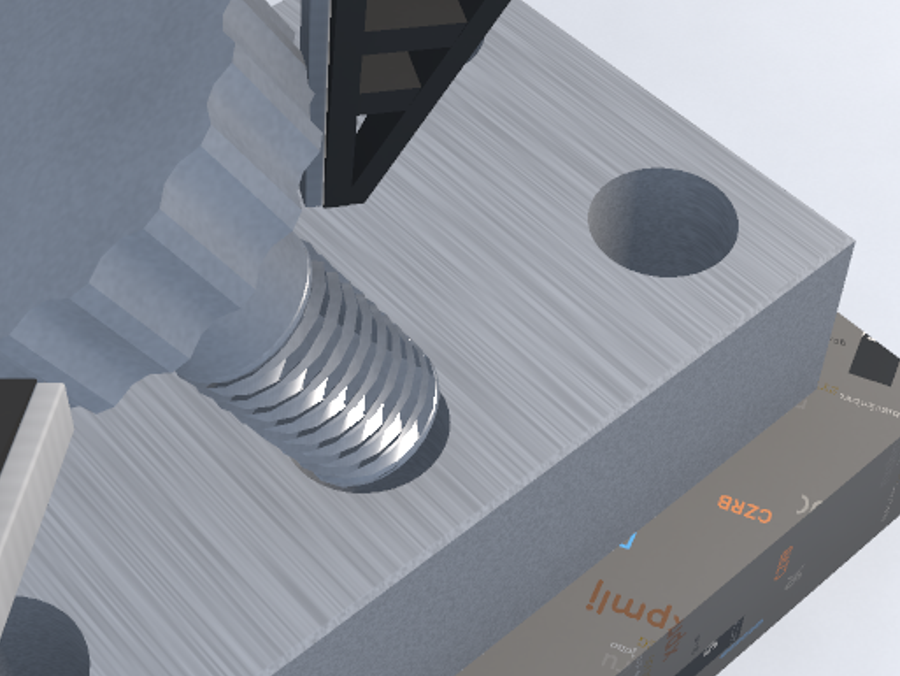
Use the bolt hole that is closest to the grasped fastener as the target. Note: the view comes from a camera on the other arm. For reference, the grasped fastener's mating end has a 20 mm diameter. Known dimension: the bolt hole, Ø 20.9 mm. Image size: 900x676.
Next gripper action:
Swing the grasped fastener's back end 29° right and 4° away from the camera, pivoting on its tip. Move the grasped fastener 0.8 mm left and 4.1 mm away from the camera. Then guide it straight in.
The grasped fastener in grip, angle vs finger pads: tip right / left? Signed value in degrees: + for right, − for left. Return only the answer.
35
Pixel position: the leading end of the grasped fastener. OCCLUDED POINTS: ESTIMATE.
(371, 413)
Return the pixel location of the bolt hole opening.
(366, 423)
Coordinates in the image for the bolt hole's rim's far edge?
(360, 358)
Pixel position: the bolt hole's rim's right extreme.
(449, 416)
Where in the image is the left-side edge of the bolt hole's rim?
(281, 431)
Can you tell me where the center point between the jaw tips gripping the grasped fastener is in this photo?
(92, 222)
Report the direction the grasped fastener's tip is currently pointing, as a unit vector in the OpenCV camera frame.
[0.46, 0.45, 0.77]
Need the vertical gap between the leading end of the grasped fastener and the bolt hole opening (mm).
7.3 mm
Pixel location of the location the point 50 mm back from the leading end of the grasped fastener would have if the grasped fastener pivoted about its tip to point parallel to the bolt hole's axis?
(344, 96)
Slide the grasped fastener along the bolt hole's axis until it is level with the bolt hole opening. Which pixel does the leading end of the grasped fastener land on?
(374, 449)
